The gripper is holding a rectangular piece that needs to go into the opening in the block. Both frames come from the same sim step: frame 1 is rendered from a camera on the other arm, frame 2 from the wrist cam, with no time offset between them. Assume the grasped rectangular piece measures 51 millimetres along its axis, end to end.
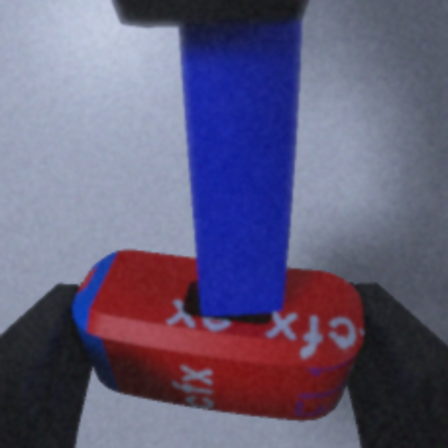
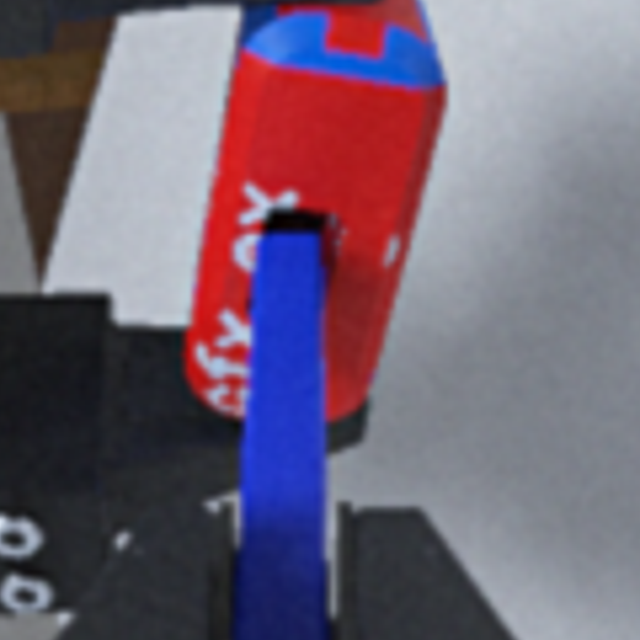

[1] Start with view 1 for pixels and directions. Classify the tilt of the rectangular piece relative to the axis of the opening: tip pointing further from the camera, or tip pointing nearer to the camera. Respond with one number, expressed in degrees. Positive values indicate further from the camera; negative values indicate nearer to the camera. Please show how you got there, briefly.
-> If it were straight, the rectangular piece would be seen about 41° from end-on
It's seen about 41° from end-on
Its back end leans 41 - 41 = 0°
Answer: 0

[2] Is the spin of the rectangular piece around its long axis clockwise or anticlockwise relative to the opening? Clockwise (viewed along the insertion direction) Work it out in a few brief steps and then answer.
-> Across its tip, its midline runs from [205, 303] to [276, 298]
Matched to the opening, that would run from [206, 297] to [276, 304]
So it's rolled about 13° anticlockwise
Answer: Anticlockwise

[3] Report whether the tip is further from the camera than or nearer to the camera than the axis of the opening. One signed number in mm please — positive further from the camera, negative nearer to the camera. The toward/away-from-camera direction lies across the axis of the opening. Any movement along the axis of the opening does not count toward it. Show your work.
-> View 1: tip at [241, 301], opening at [229, 301]
View 2: tip at [290, 286], opening at [293, 269]
Let g be the gap along the axis, d the offset away from view 1's camera, and s the offset to the right in view 1
s ≈ 1.6 mm
In view 1 it looks 0.0 mm out along the axis: 0.66 g + 0.75 d - 0.01 s = 0.0
In view 2 it looks -0.3 mm across the axis (right is positive): 1.0 d - 0.05 s = -0.3
Solving: g = 0.3 mm, d = -0.2 mm
Answer: -0.2

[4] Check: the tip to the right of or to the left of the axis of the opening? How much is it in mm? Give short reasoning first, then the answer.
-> Tip at [241, 301], opening at [229, 301]
Gap along the axis ≈ 0.3 mm
Pushed straight in, it lands at [241, 302]
Its miss has a component of 11.7 px to the right
Scale that way ≈ 7.34 px/mm
Offset = 11.7 / 7.34 = 1.6 mm
Answer: 1.6 mm right
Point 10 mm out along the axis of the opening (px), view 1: [229, 247]
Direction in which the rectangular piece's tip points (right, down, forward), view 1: [0.03, 0.84, 0.54]
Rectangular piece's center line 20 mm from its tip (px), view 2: [288, 426]
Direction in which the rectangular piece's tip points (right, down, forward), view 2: [0.01, -0.44, 0.90]
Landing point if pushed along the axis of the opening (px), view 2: [290, 284]
